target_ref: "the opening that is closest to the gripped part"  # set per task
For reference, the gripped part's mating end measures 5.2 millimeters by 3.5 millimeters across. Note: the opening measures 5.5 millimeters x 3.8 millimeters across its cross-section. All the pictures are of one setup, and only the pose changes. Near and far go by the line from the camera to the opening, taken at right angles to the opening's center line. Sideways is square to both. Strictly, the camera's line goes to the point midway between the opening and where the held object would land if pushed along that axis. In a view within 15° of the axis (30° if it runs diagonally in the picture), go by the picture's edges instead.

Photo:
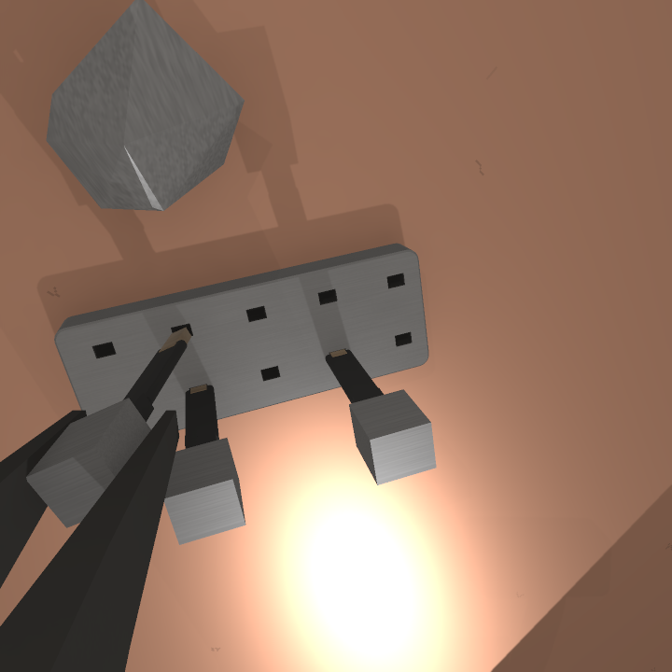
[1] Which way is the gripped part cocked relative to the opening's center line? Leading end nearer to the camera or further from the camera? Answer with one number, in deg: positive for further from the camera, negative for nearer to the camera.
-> -5
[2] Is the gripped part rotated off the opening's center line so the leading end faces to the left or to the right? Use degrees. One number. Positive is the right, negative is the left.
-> +14
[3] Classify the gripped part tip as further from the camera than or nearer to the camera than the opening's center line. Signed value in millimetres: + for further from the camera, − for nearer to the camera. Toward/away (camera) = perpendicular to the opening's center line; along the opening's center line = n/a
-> +0.1
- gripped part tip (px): [181, 334]
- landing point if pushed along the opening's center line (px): [181, 332]
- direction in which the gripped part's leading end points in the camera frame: [0.00, -0.40, 0.92]

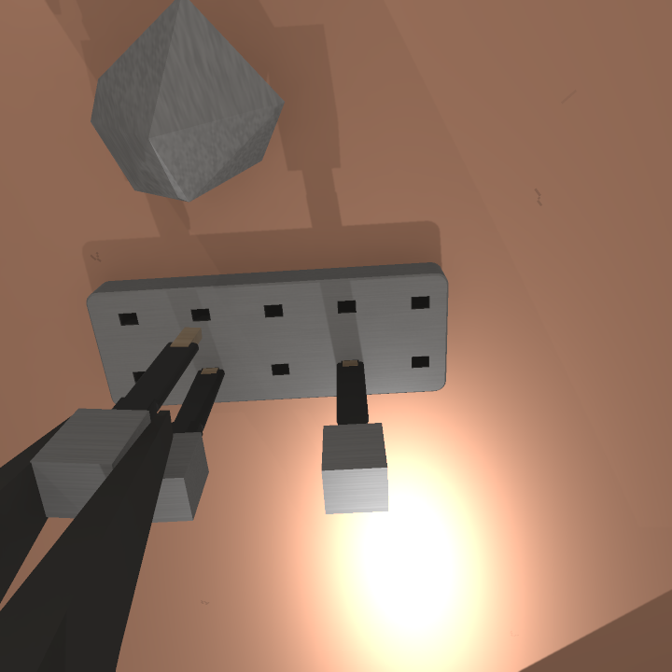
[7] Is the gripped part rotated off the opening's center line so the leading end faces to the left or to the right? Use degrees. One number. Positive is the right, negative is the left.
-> +3
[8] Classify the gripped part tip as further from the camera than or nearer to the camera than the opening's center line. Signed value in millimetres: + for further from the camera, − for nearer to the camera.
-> +0.9
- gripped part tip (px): [193, 332]
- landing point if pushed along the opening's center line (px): [201, 318]
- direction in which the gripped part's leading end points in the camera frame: [0.06, -0.41, 0.91]

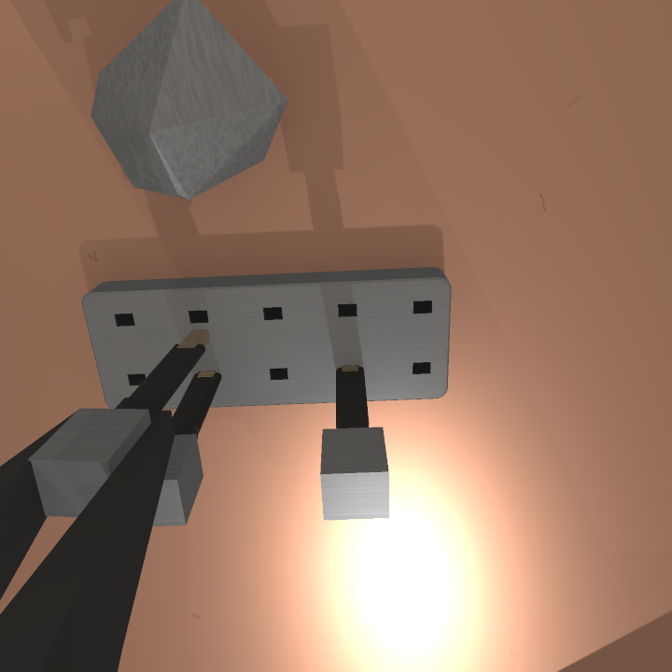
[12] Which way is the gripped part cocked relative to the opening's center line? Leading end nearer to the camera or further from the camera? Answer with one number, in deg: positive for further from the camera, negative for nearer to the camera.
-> -3
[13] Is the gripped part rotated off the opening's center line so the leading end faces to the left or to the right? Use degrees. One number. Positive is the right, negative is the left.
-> +4
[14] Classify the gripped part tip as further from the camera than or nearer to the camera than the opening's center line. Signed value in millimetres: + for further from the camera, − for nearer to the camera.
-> +1.1
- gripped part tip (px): [201, 334]
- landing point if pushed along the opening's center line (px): [206, 325]
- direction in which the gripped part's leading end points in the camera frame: [0.09, -0.40, 0.91]

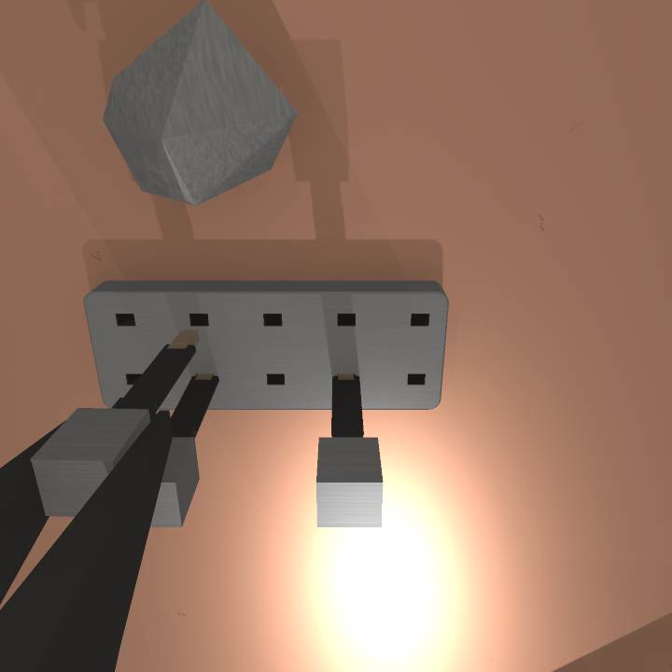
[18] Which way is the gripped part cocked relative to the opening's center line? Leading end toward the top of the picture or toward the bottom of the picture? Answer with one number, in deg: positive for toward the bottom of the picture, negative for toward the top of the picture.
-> 0
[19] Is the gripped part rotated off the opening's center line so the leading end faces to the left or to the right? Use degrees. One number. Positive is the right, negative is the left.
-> +2
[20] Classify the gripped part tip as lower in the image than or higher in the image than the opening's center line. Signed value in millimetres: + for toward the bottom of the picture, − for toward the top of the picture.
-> +1.4
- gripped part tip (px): [190, 334]
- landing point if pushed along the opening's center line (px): [197, 323]
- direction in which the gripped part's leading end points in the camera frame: [0.04, -0.40, 0.92]

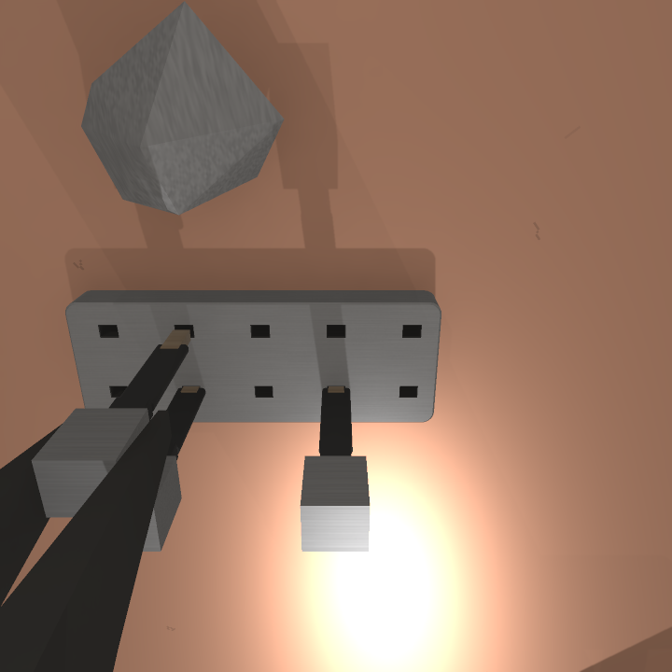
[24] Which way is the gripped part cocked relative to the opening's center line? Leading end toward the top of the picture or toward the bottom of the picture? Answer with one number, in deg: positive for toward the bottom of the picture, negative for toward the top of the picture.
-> 0
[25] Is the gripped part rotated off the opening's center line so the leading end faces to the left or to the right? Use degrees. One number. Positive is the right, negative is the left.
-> 0
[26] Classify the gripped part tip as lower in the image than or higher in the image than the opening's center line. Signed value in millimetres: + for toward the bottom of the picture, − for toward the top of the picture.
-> 0.0
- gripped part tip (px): [182, 334]
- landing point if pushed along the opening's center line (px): [184, 331]
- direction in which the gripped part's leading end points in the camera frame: [0.00, -0.40, 0.92]

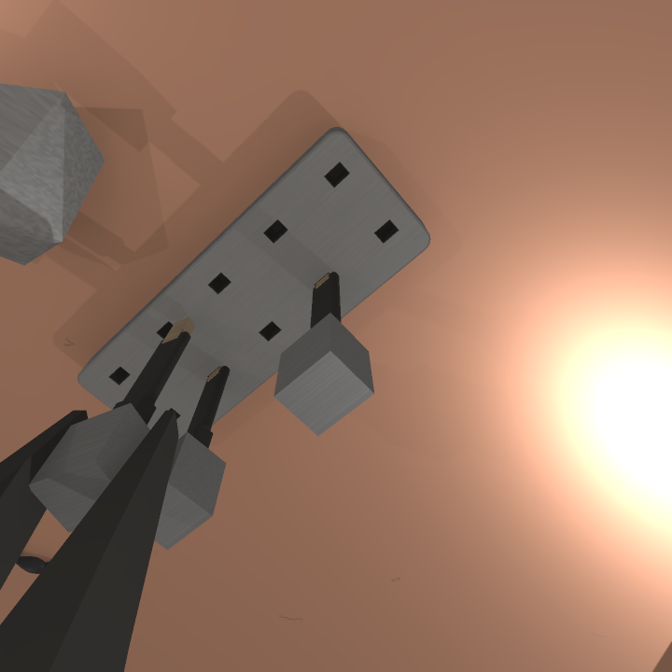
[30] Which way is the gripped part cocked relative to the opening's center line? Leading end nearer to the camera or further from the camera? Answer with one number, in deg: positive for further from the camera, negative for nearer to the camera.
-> -3
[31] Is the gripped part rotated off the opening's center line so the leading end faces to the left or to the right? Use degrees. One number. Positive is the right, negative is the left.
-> +1
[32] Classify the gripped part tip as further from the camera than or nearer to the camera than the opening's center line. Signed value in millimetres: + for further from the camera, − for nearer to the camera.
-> -7.0
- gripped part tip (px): [185, 323]
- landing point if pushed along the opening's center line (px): [187, 319]
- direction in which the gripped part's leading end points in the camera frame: [0.02, -0.47, 0.88]

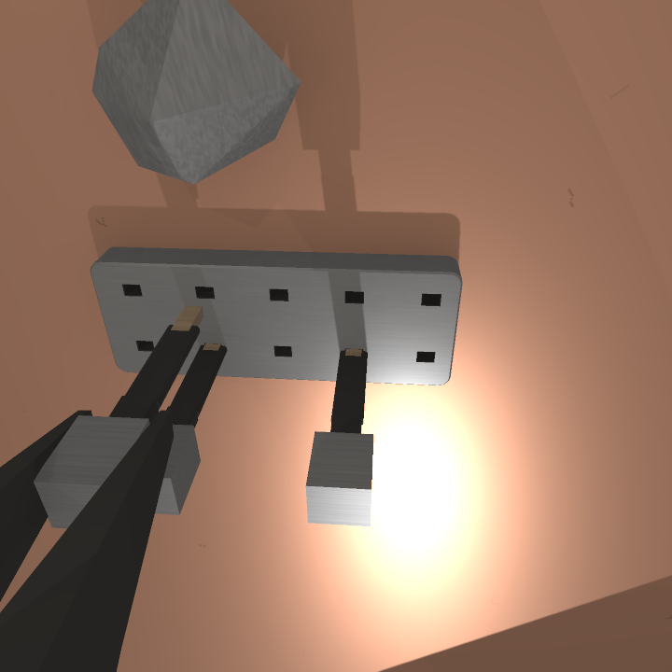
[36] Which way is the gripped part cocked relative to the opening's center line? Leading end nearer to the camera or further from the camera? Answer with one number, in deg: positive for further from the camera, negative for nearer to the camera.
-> 0
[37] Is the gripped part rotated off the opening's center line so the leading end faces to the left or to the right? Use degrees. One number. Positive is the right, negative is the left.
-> 0
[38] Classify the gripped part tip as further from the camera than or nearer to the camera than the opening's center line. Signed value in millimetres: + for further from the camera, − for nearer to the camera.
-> 0.0
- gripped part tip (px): [194, 310]
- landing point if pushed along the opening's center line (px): [205, 292]
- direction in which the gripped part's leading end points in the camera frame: [0.08, -0.55, 0.83]

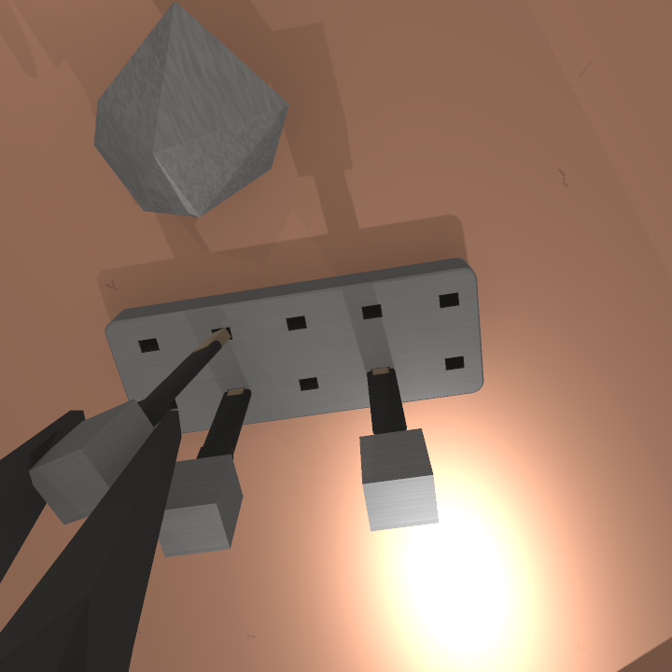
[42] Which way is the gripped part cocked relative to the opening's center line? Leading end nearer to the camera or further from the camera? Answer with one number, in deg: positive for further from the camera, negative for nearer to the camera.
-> -6
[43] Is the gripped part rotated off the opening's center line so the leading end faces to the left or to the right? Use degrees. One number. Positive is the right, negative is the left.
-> +9
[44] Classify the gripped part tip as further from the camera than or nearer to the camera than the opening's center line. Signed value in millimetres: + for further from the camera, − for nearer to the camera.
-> -1.5
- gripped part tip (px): [221, 335]
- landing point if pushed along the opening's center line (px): [223, 330]
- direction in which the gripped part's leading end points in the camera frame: [0.19, -0.40, 0.90]
